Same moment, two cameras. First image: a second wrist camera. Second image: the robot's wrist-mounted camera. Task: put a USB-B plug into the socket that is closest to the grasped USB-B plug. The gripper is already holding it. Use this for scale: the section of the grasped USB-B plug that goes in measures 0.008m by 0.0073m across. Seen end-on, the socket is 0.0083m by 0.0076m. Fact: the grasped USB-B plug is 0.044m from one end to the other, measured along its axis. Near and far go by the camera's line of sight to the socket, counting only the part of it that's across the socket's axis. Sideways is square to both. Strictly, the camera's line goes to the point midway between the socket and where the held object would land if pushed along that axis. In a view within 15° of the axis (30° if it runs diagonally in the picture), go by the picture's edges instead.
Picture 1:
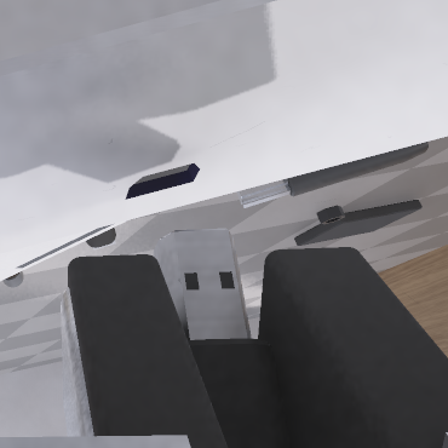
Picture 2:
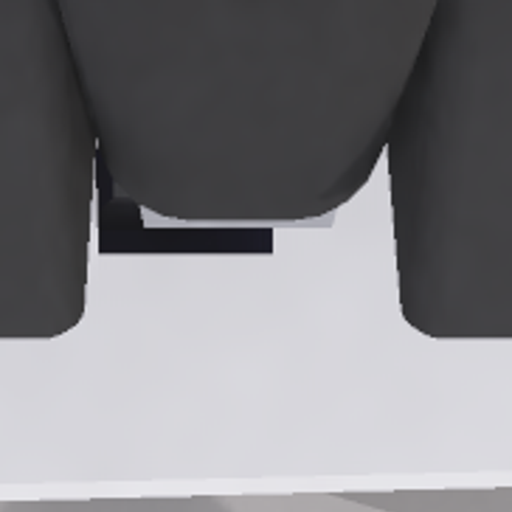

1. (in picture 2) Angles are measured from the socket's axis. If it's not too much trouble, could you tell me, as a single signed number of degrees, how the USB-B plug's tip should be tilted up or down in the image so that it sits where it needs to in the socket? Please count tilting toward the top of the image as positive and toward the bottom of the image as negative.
+3°
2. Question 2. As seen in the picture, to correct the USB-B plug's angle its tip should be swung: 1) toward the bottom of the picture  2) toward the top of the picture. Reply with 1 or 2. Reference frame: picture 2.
2
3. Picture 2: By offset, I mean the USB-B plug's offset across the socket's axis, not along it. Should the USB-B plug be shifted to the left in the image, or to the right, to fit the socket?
It should be shifted to the left.
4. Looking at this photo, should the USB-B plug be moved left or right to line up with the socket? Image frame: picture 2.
It should be moved left.
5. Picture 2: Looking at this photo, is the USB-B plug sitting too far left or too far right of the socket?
It's sitting too far right.
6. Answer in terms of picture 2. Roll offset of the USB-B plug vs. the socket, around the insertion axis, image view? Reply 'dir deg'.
cw 2
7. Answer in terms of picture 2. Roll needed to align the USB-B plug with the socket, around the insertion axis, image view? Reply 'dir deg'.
ccw 2
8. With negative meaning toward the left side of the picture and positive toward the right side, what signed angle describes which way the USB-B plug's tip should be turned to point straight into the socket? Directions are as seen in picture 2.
-12°
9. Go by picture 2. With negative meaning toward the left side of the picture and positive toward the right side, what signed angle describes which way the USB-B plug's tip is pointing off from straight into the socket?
+12°
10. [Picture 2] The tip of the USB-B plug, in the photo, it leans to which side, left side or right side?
right
